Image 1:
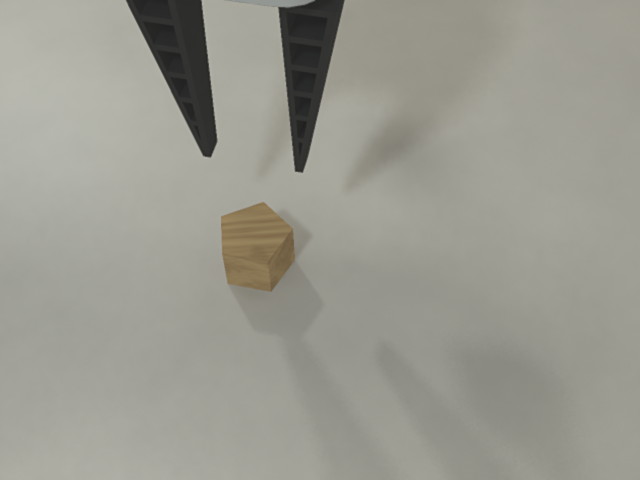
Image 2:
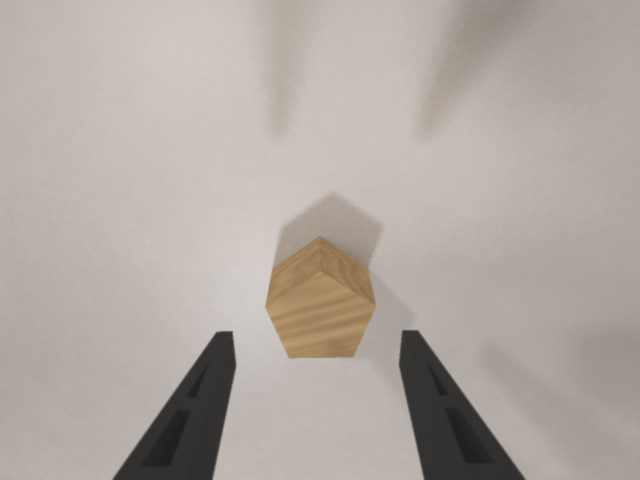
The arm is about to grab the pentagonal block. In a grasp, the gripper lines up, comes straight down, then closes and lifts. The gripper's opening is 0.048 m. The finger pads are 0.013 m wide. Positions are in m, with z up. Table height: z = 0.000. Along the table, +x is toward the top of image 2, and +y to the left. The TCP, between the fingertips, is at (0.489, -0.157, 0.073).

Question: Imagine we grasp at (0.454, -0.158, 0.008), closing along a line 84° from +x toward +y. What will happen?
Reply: It's held firmly, and lifts cleanly.
